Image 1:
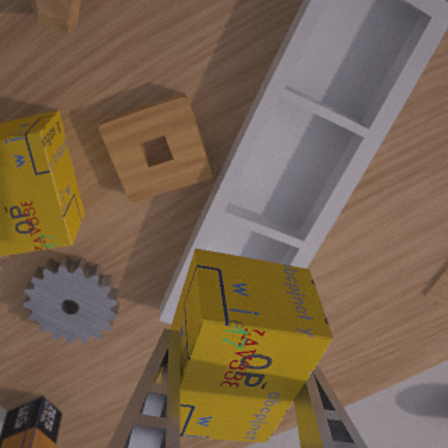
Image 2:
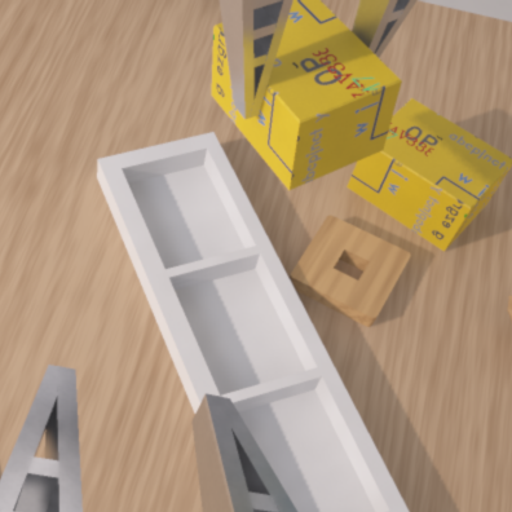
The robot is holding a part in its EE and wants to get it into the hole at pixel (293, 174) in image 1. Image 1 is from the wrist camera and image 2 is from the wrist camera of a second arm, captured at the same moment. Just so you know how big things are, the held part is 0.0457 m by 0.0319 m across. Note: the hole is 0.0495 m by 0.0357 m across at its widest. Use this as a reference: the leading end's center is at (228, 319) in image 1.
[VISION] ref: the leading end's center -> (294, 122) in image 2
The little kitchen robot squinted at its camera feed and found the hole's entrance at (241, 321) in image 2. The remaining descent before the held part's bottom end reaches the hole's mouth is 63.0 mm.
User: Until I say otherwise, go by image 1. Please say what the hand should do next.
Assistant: Swing the part's back end 6° toward the viewer, pivoting on its leading end. Twist it 7° clockwise, as seen from its back end. Shift the part 32 mm to the right and 11 mm toward the viewer. Then slide it straight in.
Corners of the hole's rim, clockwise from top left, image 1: (279, 97), (364, 137), (304, 241), (224, 211)
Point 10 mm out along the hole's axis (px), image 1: (298, 184)
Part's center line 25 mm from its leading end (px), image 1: (239, 387)
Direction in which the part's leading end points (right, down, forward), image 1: [-0.09, -0.70, 0.70]
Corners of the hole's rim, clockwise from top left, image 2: (168, 277), (260, 253), (317, 367), (220, 395)
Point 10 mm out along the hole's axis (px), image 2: (245, 305)
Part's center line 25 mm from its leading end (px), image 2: (303, 56)
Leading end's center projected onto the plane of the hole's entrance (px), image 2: (257, 245)
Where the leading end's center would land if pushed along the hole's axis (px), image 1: (219, 218)

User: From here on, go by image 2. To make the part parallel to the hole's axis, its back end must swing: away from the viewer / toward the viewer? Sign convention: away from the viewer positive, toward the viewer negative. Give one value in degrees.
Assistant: 0

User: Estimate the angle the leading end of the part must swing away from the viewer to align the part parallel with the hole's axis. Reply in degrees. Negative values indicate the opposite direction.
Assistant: 0
